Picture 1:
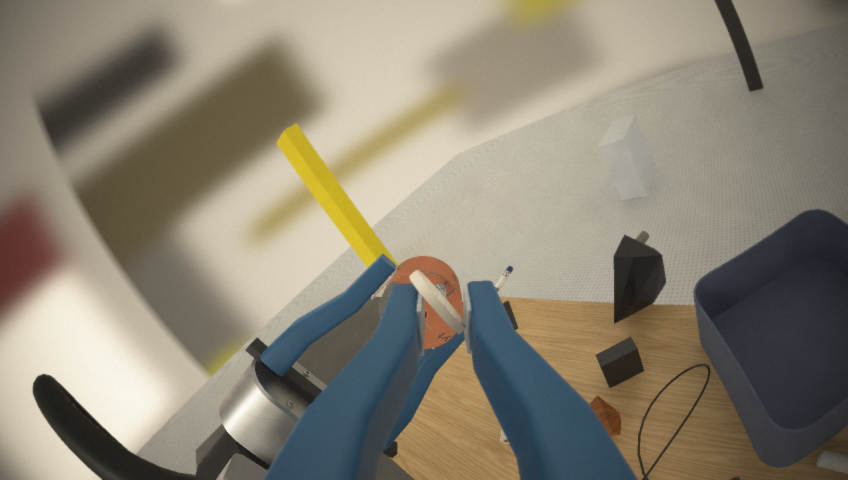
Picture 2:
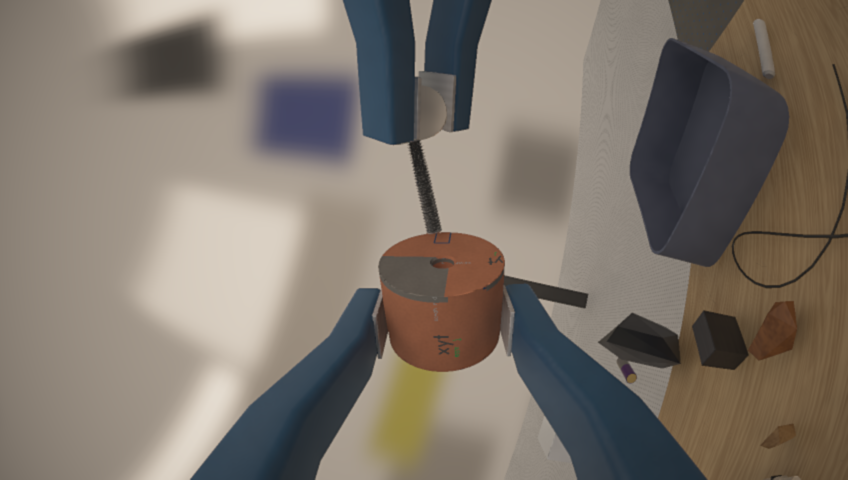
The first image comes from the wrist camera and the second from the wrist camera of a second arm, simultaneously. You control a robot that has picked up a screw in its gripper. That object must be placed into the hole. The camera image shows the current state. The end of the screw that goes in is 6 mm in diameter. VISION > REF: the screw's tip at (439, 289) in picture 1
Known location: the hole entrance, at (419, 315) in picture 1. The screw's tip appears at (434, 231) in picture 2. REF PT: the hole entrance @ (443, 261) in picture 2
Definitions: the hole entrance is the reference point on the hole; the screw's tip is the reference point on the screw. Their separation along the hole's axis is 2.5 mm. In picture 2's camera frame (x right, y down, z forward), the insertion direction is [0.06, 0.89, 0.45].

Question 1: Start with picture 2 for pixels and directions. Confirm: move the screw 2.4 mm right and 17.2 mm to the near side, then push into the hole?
Not yet. Swing the screw's rear end 9 degrees right and 10 degrees to the near side, pivoting on its tip. Then make that move, and slide it straight in.
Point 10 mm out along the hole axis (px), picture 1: (418, 324)
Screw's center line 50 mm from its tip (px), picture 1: (438, 305)
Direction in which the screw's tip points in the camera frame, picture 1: [0.05, 0.04, 1.00]
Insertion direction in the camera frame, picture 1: [0.04, -0.20, 0.98]
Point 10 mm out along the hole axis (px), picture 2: (441, 233)
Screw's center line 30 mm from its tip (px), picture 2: (415, 149)
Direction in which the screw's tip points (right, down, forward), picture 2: [0.22, 0.94, 0.28]
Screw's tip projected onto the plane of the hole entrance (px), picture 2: (434, 238)
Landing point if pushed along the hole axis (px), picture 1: (439, 287)
